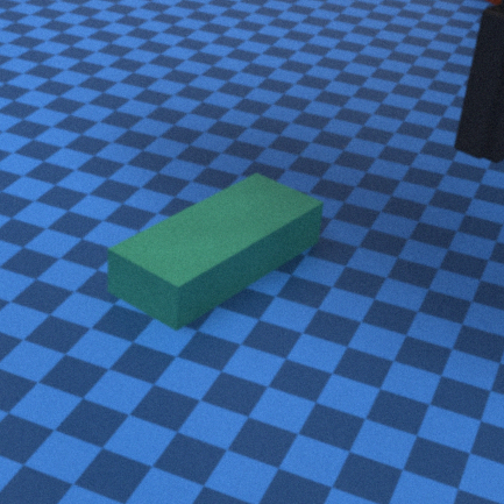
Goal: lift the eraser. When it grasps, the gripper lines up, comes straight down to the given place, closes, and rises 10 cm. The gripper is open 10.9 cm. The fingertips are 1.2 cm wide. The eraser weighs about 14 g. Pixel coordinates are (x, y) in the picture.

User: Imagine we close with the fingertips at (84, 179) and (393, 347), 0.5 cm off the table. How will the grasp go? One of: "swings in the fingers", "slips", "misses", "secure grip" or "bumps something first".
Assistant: secure grip
